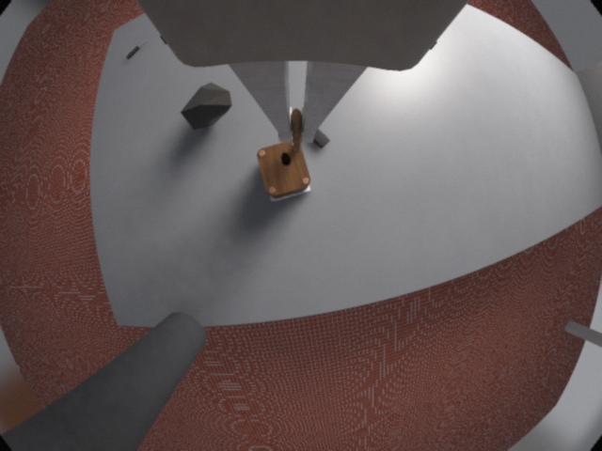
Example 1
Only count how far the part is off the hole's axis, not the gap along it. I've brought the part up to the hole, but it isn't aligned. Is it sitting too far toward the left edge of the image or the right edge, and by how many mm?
The right edge, 11.3 mm
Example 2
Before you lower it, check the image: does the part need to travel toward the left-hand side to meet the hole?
Yes
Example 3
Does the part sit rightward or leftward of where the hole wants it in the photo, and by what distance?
Rightward, 11.3 mm
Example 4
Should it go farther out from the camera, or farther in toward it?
Farther in toward the camera, 10.8 mm.
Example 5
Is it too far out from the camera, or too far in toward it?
Too far out from the camera, 10.8 mm.
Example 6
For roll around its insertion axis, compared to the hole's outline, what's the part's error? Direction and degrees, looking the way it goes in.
Clockwise 17°
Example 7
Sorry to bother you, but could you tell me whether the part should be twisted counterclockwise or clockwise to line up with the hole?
Counterclockwise
